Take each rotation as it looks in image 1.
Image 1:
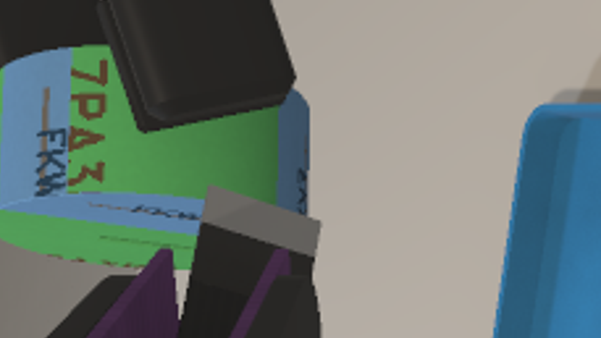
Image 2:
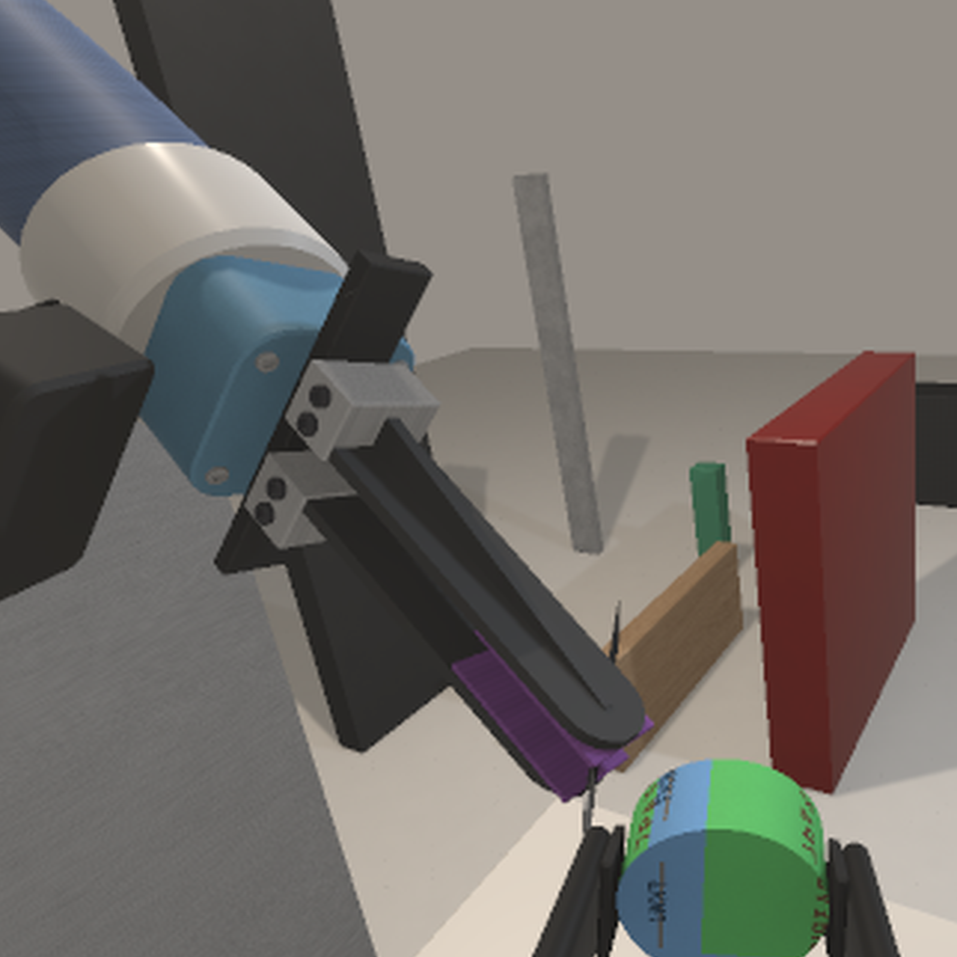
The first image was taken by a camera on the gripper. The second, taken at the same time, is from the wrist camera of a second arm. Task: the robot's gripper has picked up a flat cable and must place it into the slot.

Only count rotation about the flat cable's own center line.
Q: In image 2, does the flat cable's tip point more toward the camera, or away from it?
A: toward
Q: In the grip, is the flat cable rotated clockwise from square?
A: yes
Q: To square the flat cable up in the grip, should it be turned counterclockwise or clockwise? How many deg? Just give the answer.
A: 30 deg counterclockwise
